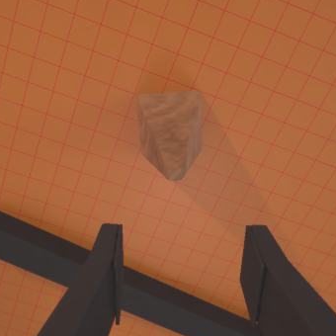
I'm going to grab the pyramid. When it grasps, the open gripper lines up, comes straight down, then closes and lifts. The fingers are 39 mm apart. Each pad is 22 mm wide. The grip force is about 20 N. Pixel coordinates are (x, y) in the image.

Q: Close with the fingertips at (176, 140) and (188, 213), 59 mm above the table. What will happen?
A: It's held firmly, and lifts cleanly.
